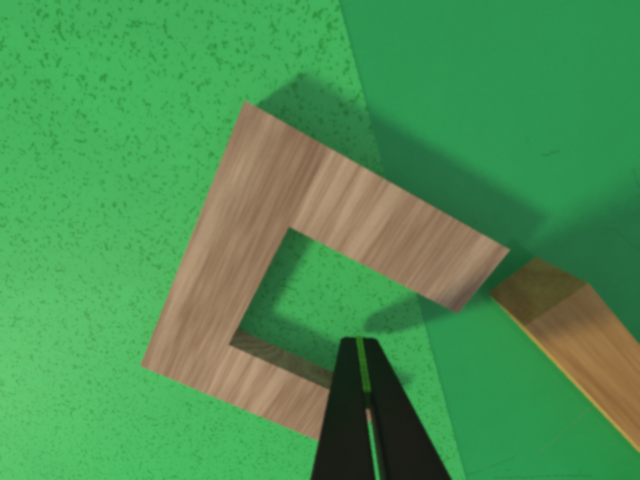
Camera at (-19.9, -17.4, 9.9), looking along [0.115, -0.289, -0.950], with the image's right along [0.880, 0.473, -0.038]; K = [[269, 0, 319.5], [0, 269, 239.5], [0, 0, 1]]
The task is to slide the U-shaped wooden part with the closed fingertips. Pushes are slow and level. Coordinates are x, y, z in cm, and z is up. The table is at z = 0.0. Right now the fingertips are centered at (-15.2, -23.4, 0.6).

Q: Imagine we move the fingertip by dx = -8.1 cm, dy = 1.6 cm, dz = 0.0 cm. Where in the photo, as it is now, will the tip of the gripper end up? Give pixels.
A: (188, 217)

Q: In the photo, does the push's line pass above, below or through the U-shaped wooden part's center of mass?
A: Through it

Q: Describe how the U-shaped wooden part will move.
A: It slides along with almost no turn.

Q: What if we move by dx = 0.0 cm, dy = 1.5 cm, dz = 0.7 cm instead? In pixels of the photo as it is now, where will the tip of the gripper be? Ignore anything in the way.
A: (380, 326)
